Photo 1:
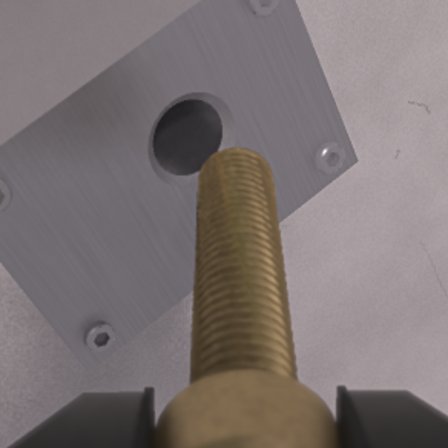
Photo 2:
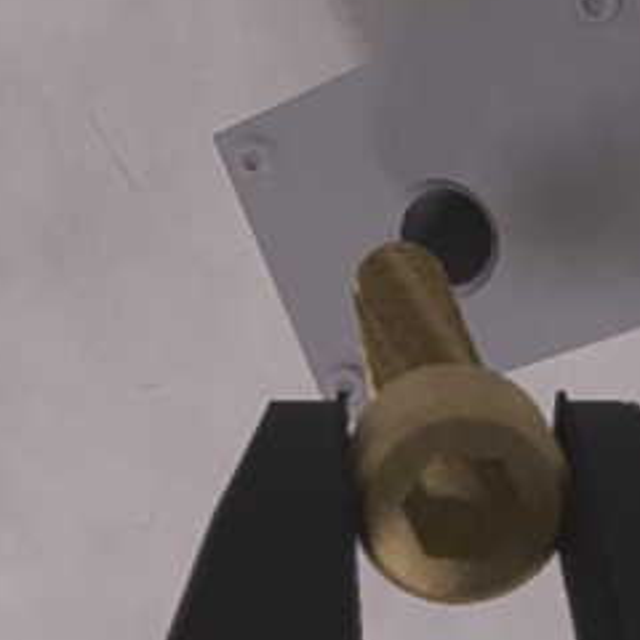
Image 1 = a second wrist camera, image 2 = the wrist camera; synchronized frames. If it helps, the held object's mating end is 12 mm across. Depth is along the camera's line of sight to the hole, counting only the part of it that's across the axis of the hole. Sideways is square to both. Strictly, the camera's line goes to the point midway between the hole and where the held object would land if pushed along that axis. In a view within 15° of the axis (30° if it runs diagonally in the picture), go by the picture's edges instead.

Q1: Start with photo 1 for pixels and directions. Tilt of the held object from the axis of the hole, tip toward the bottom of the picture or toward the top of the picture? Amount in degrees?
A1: up, 19°
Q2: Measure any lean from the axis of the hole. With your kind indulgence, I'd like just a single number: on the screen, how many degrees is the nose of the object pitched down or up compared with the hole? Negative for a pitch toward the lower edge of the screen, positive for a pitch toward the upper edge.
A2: +19°
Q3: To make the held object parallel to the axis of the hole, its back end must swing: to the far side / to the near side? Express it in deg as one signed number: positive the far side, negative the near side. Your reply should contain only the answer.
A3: 23
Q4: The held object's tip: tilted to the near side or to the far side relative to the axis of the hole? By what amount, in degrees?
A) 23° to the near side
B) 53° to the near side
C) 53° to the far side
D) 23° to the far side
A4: D
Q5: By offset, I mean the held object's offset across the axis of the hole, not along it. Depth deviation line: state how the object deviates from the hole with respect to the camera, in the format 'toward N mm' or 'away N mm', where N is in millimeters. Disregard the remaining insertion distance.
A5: toward 3.2 mm
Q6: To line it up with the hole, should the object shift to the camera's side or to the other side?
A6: the other side
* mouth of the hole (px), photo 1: (193, 141)
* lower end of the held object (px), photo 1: (235, 181)
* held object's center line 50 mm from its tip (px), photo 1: (243, 372)
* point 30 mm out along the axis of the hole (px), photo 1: (288, 207)
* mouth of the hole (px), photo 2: (440, 240)
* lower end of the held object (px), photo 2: (398, 286)
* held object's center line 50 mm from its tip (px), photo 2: (436, 417)
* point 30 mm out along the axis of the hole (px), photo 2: (339, 292)
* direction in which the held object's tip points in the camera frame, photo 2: [-0.02, -0.31, 0.95]
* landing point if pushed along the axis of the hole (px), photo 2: (463, 251)
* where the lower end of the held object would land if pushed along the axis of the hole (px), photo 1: (175, 138)
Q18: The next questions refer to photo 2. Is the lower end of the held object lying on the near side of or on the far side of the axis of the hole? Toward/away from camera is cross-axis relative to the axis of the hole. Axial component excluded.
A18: near side
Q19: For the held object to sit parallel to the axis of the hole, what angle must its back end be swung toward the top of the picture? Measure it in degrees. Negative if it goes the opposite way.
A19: 15
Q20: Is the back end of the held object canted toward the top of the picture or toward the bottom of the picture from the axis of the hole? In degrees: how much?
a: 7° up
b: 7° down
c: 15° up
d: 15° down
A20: d
